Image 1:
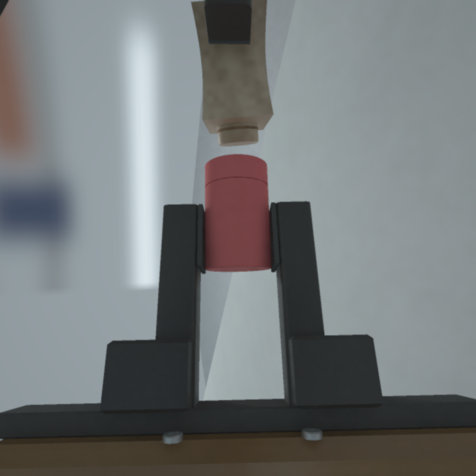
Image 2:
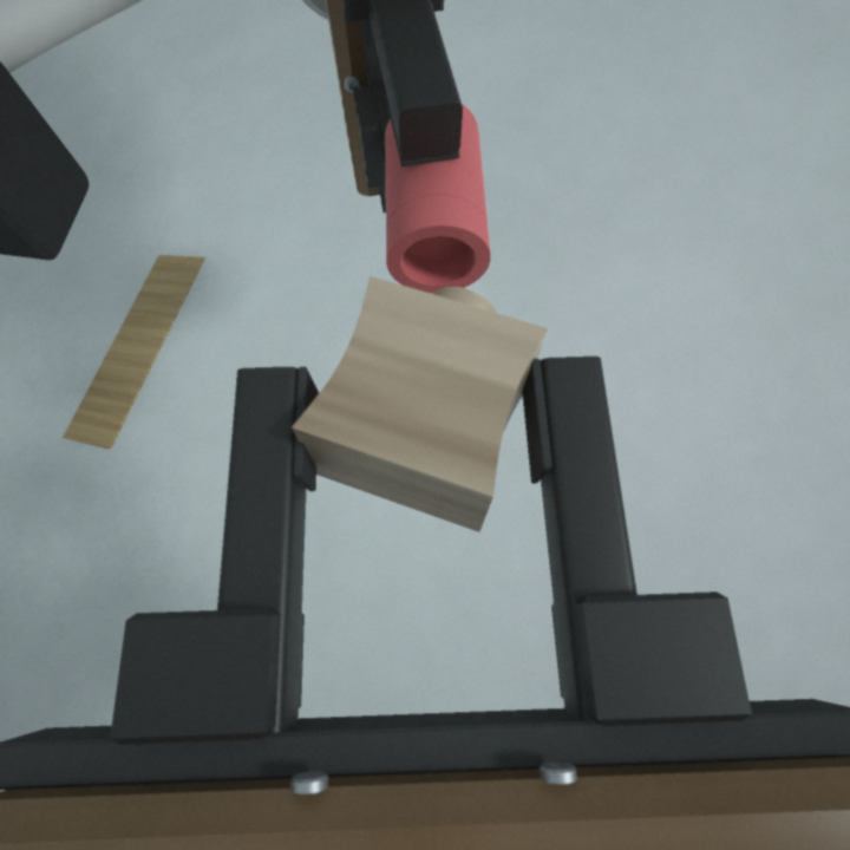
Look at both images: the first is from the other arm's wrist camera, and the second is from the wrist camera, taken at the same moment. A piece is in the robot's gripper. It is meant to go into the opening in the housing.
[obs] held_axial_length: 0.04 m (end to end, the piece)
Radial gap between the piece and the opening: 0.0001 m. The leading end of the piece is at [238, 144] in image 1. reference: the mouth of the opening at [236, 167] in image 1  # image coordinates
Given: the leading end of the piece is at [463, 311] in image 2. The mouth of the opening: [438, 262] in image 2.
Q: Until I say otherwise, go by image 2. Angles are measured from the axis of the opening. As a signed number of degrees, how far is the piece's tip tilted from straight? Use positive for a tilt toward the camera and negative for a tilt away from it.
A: -5°

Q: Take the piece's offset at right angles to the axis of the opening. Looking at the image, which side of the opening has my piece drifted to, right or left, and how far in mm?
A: Right, 4.7 mm

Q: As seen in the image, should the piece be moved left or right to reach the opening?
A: Left

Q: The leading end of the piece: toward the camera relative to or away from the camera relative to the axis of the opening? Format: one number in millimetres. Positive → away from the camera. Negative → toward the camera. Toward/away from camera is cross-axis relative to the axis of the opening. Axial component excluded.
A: 1.6

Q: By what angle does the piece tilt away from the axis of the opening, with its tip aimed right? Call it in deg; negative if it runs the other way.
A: 22

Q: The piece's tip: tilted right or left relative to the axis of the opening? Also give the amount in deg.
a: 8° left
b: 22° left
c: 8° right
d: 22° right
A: d

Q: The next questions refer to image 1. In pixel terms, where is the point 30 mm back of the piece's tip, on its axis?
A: [232, 58]

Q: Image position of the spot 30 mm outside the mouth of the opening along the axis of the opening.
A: [234, 92]

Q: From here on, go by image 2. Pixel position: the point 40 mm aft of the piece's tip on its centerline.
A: [394, 482]

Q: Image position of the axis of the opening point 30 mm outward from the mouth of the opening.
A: [444, 388]

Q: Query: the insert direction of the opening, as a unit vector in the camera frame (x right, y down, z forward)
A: [-0.03, -0.93, 0.37]

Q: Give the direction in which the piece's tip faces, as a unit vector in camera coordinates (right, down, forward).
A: [0.34, -0.85, 0.40]

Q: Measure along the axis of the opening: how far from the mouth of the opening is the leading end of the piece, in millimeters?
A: 11.7 mm

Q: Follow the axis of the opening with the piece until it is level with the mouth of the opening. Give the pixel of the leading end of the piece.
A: [460, 265]

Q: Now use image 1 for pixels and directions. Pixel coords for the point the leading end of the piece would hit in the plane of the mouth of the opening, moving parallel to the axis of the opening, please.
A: [239, 173]
